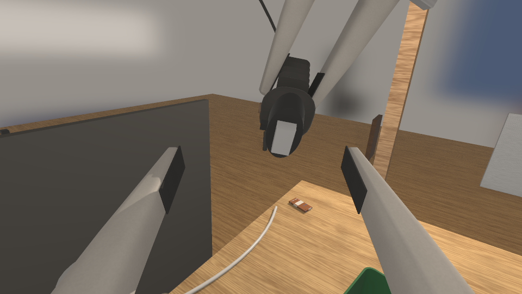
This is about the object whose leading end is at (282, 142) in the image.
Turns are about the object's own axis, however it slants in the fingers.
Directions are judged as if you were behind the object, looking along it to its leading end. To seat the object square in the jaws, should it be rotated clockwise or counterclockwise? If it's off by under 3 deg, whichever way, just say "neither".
Counterclockwise
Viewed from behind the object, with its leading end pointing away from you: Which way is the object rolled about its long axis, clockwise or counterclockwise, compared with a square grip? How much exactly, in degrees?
19 deg clockwise
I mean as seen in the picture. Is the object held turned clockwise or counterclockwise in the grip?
Counterclockwise
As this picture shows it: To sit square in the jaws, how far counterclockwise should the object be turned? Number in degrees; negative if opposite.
-19
